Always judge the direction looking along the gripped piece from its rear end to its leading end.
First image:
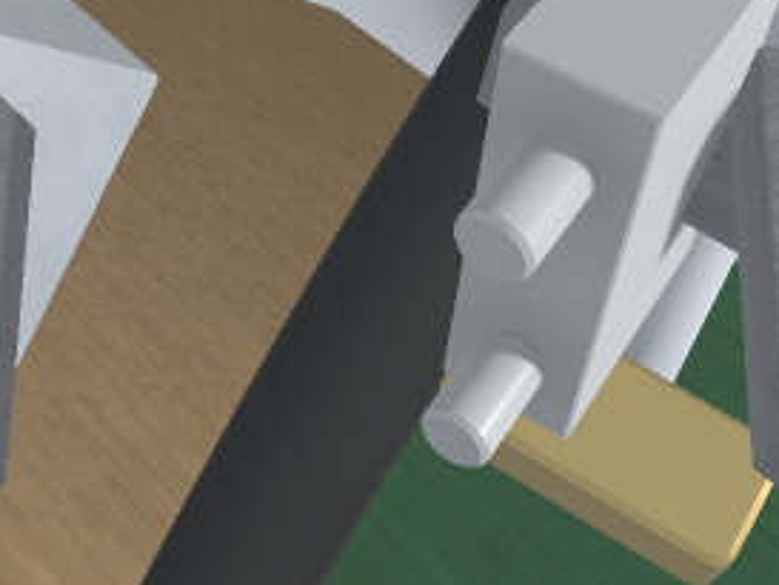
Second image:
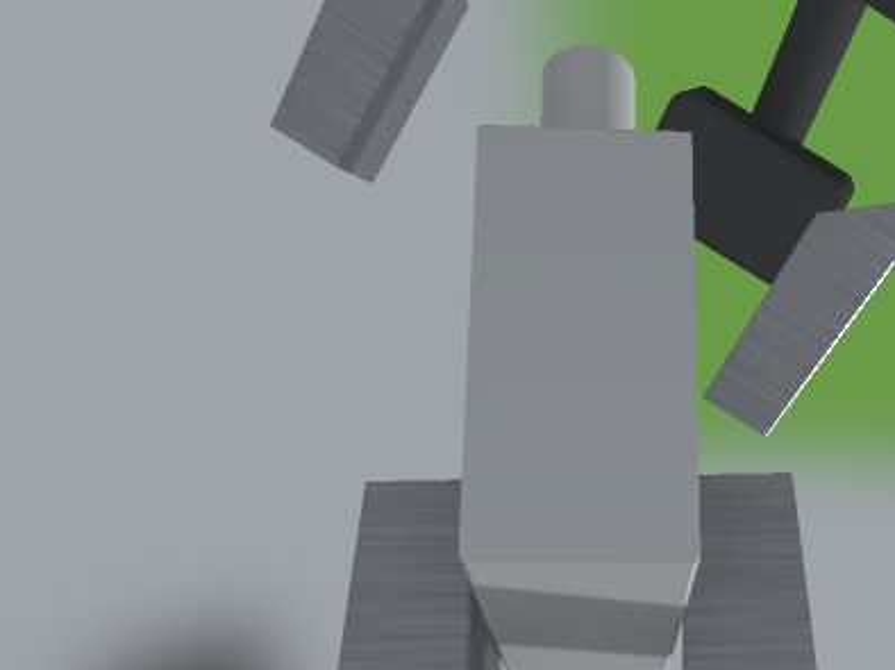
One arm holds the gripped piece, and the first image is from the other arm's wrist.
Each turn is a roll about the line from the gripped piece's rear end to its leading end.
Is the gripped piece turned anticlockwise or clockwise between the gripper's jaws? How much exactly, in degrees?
clockwise, 5.0°

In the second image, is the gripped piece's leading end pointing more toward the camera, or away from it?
away

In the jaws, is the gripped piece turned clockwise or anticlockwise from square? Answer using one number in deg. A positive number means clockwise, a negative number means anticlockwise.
5.0
